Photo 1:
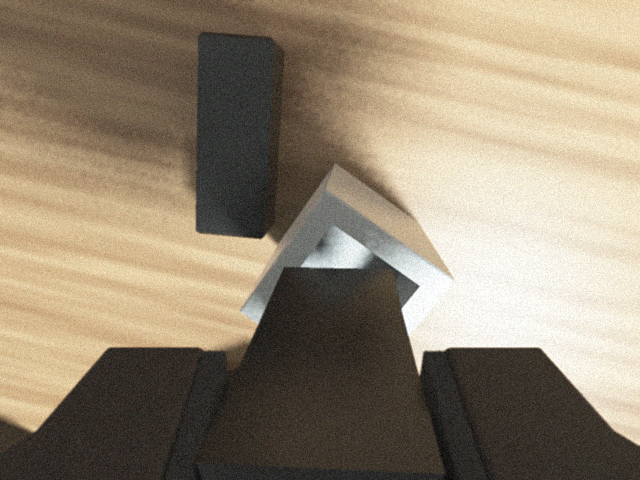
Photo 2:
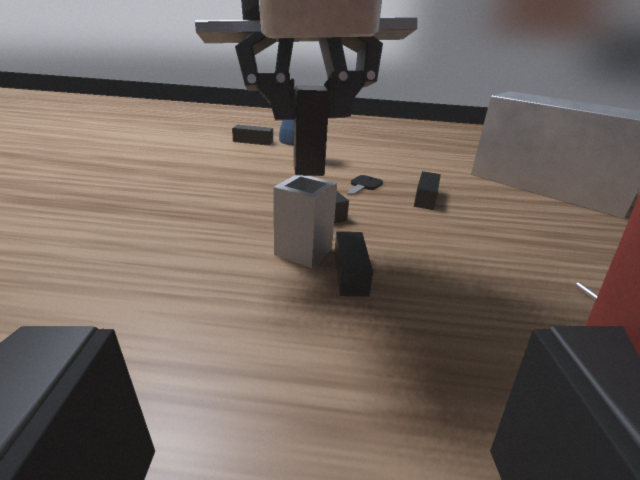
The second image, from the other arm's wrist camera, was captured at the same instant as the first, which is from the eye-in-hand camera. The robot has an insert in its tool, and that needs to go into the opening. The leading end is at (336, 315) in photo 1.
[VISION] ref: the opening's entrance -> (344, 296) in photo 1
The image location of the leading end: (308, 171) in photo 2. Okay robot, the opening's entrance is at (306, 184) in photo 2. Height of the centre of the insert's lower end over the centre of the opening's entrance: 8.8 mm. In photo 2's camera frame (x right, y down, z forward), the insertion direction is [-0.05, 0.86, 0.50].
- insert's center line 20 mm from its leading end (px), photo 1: (332, 376)
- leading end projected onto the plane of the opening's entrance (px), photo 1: (338, 297)
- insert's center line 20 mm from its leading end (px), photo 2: (309, 138)
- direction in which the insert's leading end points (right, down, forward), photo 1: [0.06, -0.25, 0.97]
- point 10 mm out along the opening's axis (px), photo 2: (306, 169)
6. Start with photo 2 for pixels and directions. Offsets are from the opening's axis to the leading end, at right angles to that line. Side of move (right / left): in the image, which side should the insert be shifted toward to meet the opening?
Left
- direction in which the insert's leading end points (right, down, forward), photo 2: [-0.05, 0.86, 0.50]
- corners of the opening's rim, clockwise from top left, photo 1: (332, 223), (420, 286), (356, 364), (271, 307)
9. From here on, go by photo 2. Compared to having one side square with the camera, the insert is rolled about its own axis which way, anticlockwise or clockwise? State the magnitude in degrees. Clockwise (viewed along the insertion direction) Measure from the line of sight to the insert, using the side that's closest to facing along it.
anticlockwise, 5.9°
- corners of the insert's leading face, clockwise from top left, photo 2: (294, 166), (319, 166), (322, 175), (296, 175)
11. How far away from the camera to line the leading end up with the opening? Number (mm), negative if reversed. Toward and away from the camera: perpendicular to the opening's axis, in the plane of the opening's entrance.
-0.2
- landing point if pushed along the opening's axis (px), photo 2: (308, 184)
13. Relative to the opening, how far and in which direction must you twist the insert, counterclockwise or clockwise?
Twist it 34.9° clockwise.
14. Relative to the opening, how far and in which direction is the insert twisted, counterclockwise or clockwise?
It's twisted 34.9° counterclockwise.
